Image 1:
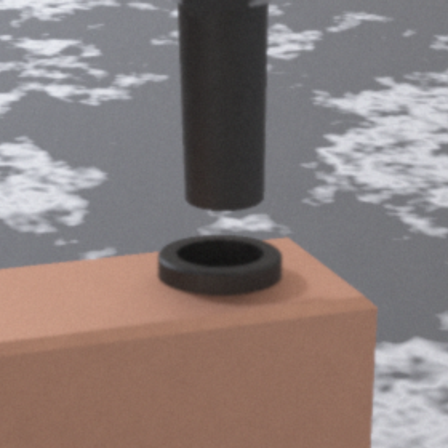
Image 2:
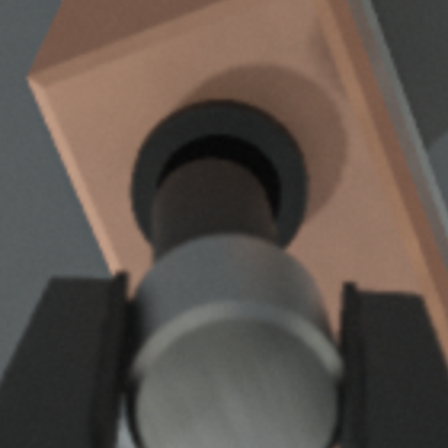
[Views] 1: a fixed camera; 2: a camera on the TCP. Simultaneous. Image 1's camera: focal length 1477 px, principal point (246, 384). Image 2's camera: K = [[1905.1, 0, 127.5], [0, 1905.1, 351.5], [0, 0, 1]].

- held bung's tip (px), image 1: (224, 197)
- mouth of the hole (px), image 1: (220, 253)
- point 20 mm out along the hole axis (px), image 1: (220, 118)
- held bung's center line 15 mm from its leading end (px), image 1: (223, 96)
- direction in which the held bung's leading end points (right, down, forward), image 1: [0.00, 0.89, 0.46]
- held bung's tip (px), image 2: (210, 215)
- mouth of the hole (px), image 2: (218, 195)
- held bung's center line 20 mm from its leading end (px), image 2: (220, 288)
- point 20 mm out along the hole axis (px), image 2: (213, 261)
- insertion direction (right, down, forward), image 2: [0.07, -0.38, 0.92]
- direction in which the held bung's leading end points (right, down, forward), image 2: [0.00, -0.39, 0.92]
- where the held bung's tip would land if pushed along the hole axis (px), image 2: (213, 189)
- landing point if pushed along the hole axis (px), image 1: (224, 251)
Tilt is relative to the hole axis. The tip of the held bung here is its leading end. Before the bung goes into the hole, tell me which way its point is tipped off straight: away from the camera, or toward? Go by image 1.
Away
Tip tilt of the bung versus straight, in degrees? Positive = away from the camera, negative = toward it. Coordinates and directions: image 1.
+4.1°
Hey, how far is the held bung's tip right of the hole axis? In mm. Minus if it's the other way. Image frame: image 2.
-0.7
